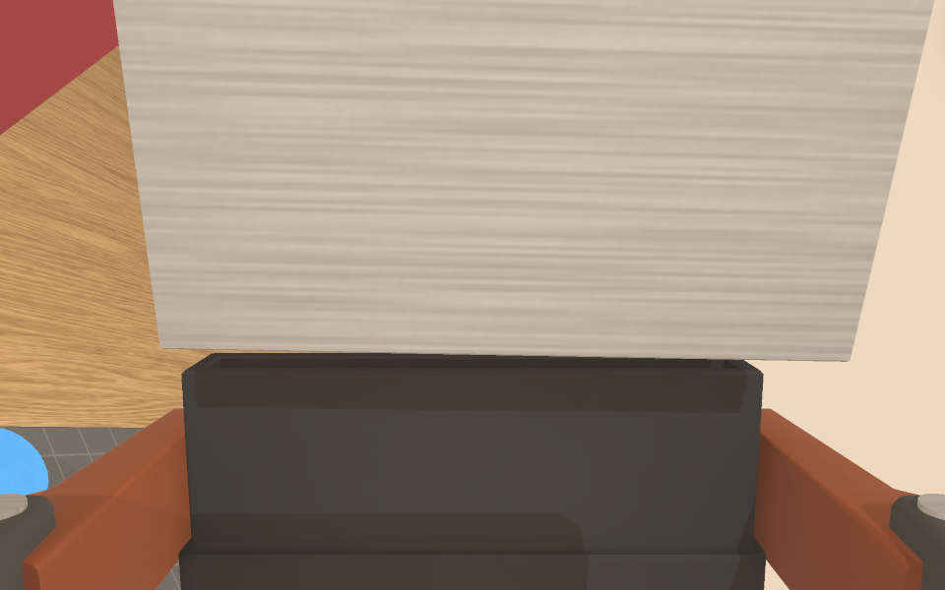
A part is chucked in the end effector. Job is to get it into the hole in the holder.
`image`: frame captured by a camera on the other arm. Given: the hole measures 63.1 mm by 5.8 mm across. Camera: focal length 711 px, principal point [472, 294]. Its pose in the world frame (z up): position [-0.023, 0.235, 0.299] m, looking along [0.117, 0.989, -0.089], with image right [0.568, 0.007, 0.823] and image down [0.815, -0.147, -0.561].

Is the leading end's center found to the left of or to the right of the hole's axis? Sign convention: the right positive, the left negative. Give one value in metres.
0.0037
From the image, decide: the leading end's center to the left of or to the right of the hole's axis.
Right
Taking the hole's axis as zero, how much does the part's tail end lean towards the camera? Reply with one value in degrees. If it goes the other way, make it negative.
12
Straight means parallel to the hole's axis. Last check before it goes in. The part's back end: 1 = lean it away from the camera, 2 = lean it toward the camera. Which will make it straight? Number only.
1
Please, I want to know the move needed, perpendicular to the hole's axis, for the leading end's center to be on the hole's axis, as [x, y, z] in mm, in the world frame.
[-1.9, 20.1, -2.8]
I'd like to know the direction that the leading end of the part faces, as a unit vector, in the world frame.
[0.79, 0.21, -0.58]
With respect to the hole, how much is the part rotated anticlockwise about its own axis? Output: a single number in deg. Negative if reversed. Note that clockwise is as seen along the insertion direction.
1
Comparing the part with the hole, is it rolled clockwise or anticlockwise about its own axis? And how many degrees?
Anticlockwise, 1°
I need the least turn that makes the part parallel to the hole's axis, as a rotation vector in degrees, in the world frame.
[-7, -2, -10]
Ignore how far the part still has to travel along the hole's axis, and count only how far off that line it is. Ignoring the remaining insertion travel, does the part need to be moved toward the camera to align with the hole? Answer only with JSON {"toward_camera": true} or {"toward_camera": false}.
{"toward_camera": false}
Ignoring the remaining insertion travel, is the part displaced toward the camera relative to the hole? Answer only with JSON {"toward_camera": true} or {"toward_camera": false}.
{"toward_camera": true}
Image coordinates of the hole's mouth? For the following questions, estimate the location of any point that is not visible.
[472, 361]
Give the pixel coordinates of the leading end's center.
[507, 346]
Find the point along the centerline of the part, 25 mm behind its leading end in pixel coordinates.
[522, 60]
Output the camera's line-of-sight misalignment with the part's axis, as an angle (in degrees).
66°
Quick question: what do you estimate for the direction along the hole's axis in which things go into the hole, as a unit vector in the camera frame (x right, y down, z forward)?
[0.00, 0.99, 0.15]
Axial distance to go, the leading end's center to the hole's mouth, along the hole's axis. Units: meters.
0.0063 m
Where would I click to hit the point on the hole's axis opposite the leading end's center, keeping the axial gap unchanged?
[472, 310]
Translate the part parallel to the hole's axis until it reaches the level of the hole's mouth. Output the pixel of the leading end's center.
[507, 413]
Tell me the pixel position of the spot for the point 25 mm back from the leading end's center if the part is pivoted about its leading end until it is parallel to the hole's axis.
[509, 64]
